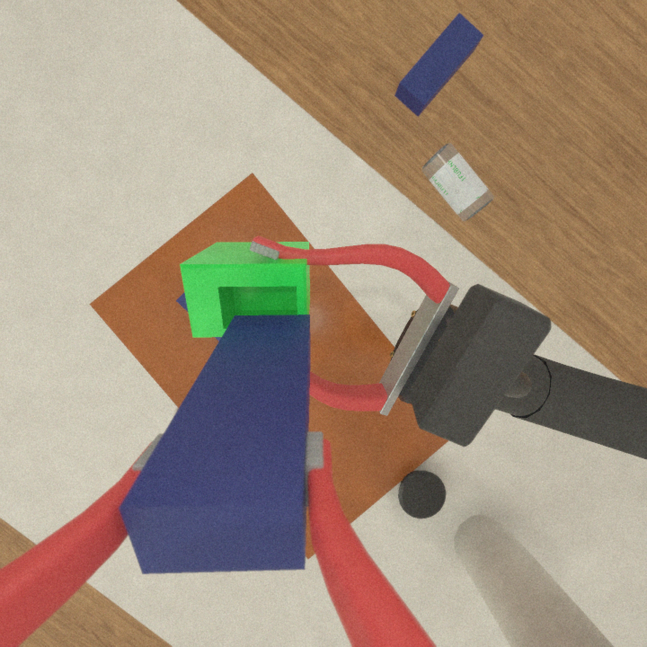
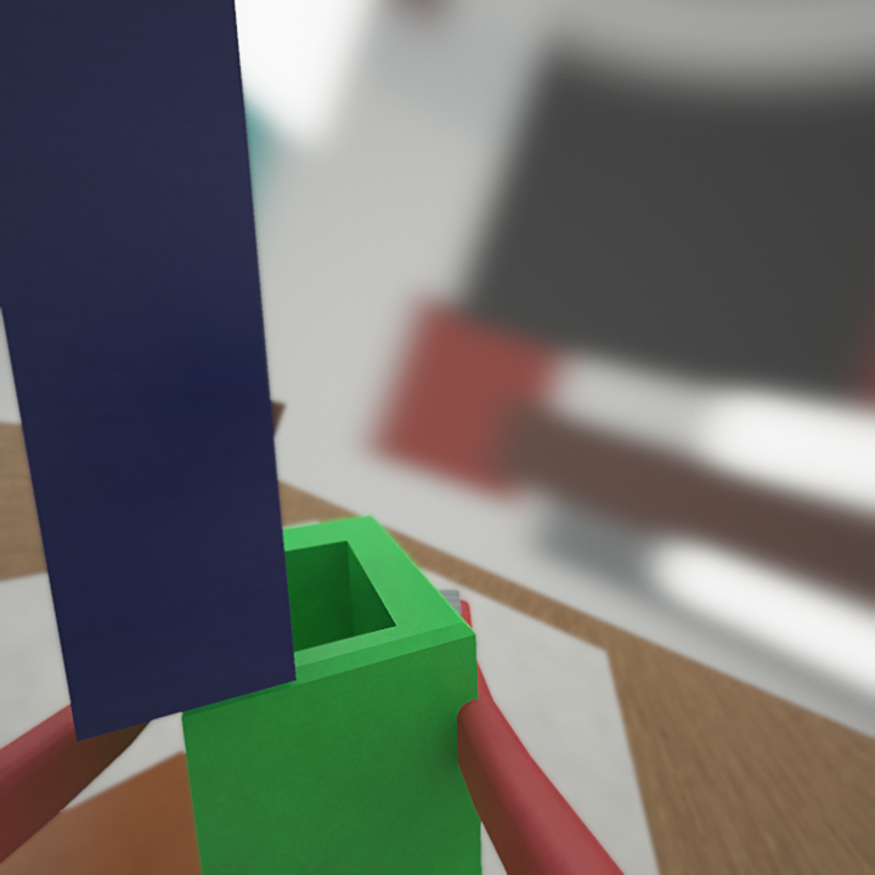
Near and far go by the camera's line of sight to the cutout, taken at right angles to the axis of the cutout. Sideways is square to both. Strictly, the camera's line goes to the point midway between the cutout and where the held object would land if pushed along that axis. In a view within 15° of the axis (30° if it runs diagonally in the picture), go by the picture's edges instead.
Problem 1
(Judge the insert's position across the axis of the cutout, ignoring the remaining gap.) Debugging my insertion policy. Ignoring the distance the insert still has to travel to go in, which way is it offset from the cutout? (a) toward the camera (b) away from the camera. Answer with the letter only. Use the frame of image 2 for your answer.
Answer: a

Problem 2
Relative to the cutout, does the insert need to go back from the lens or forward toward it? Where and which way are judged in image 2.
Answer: Back from the lens, 6.4 mm.

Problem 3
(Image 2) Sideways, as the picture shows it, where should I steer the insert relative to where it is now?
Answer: Further right

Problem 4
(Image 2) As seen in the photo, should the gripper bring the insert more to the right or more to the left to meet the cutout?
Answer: It should bring it more to the right.
